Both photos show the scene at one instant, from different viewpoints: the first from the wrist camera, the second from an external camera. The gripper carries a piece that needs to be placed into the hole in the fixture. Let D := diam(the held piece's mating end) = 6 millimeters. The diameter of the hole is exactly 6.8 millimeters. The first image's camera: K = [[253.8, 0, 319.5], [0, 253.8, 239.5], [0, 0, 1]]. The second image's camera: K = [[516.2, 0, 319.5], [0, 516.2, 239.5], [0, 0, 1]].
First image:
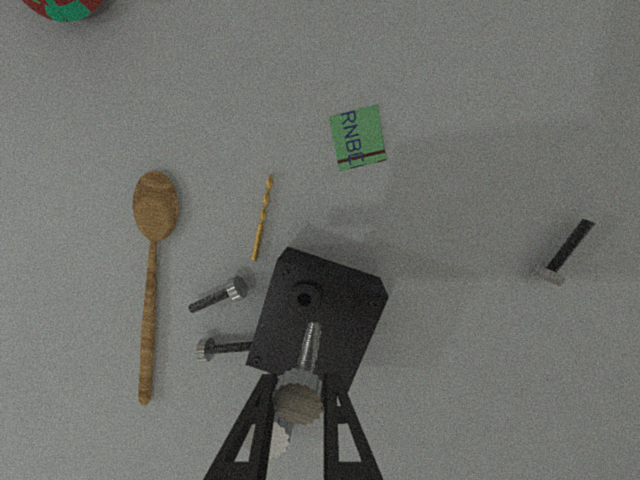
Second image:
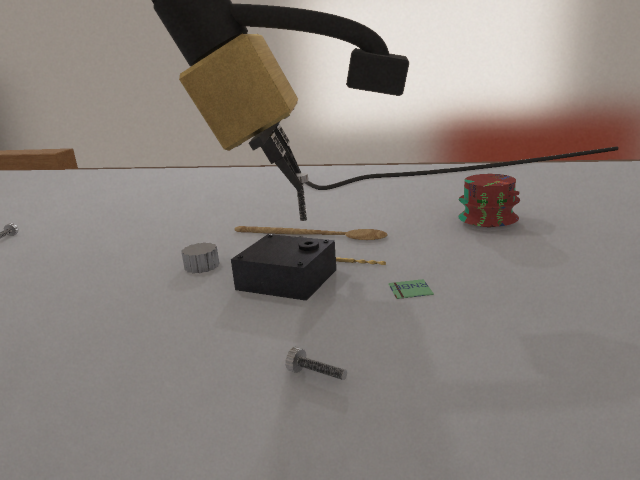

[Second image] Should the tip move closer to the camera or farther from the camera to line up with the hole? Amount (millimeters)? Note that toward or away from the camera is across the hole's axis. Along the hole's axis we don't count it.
Farther, 6.8 mm

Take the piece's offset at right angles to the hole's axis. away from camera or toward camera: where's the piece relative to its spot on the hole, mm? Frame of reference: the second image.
toward camera, 6.8 mm

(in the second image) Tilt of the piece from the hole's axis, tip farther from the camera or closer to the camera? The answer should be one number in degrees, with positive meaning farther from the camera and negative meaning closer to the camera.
-3.2

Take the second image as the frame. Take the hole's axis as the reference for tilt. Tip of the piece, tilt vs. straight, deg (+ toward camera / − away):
3.2°
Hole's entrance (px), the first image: [304, 300]
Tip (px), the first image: [314, 327]
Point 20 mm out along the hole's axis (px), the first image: [298, 321]
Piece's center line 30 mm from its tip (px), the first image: [301, 387]
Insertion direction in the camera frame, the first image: [0.07, -0.22, 0.97]
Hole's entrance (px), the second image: [308, 243]
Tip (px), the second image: [303, 220]
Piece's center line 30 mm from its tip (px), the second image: [299, 182]
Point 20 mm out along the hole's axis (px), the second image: [306, 219]
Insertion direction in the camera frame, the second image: [0.07, 0.93, 0.35]
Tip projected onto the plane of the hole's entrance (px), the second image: [306, 246]
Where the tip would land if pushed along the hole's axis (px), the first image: [318, 303]
